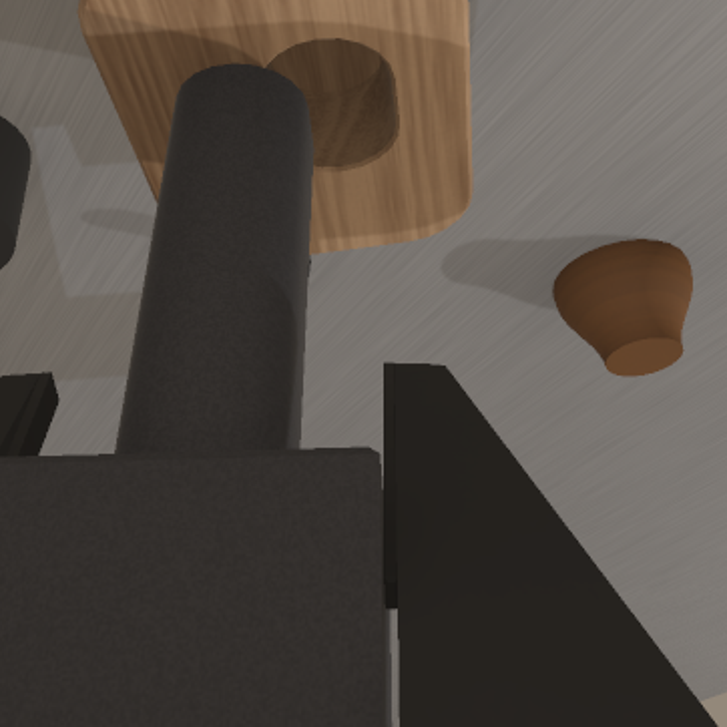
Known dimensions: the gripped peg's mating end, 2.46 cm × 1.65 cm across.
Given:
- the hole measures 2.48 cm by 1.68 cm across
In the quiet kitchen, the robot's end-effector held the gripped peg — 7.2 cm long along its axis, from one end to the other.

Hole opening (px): (330, 110)
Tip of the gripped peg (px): (247, 123)
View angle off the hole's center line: 47°
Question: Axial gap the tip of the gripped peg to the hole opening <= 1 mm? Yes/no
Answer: Yes
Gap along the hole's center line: 0.8 mm
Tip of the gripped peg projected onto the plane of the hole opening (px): (247, 118)
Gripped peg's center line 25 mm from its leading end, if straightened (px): (249, 288)
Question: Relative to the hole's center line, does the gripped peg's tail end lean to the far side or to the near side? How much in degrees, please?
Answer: 1° to the far side
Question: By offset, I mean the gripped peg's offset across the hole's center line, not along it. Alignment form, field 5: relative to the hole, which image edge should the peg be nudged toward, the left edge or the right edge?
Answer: Right edge
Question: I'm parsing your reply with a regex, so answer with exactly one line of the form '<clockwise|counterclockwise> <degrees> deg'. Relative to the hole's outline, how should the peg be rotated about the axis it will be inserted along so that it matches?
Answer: counterclockwise 3 deg
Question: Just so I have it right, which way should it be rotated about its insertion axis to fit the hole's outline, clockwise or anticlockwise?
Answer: Anticlockwise
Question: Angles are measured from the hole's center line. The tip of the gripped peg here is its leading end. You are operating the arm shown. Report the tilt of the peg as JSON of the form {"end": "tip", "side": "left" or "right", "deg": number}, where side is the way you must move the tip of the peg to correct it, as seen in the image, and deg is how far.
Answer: {"end": "tip", "side": "left", "deg": 5}
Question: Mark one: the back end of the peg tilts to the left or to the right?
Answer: left
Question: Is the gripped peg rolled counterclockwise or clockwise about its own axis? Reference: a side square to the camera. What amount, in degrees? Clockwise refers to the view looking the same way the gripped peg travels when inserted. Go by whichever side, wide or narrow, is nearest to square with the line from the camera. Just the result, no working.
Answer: 12° counterclockwise
